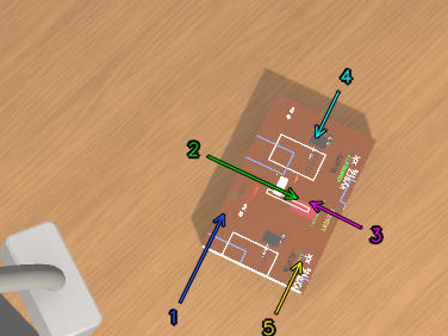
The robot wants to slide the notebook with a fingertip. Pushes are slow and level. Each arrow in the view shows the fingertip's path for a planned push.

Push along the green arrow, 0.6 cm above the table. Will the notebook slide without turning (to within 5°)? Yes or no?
Yes
